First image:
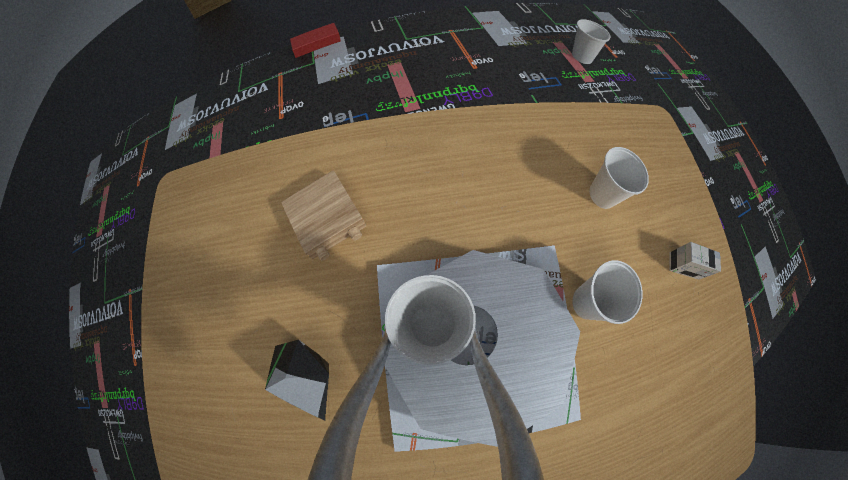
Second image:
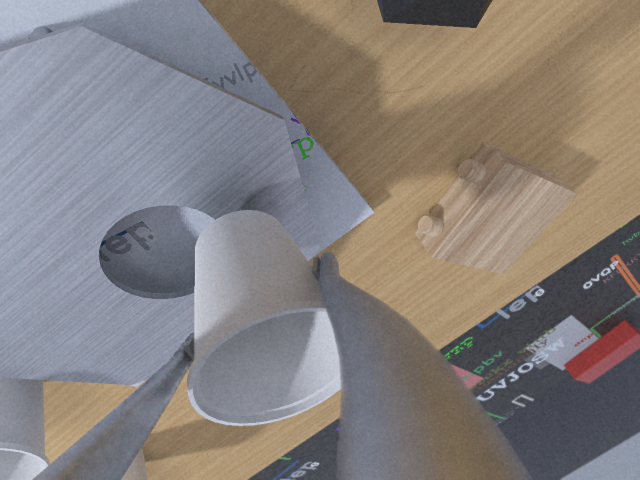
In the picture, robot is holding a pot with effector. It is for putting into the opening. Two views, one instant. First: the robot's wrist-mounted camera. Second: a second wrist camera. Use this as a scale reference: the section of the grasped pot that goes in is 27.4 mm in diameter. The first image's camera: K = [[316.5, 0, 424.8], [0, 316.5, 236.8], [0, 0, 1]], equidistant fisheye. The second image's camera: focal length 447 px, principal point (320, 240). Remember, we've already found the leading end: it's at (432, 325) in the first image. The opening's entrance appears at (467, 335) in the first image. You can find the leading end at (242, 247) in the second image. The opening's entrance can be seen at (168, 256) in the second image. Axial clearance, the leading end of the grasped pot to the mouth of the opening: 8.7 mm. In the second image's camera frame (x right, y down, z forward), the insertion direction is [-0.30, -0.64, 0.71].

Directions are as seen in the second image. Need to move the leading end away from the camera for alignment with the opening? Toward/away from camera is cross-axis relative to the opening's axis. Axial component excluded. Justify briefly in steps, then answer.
Leading end at (242, 247), opening at (168, 256)
Gap along the axis ≈ 8.7 mm
Pushed straight in, it lands at (237, 229)
Its miss has a component of 14.4 px toward the camera
Scale that way ≈ 2.45 px/mm
Offset = 14.4 / 2.45 = 5.9 mm
So: Yes
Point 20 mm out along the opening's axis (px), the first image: (471, 333)
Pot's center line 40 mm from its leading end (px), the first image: (430, 320)
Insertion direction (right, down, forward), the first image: [0.02, 0.33, 0.94]
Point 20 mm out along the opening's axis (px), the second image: (172, 303)
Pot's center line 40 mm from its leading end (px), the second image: (277, 355)
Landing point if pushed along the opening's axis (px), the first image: (432, 326)
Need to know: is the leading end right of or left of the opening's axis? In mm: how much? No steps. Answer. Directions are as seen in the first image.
Left, 21.8 mm
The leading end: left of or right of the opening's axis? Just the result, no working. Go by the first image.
Left
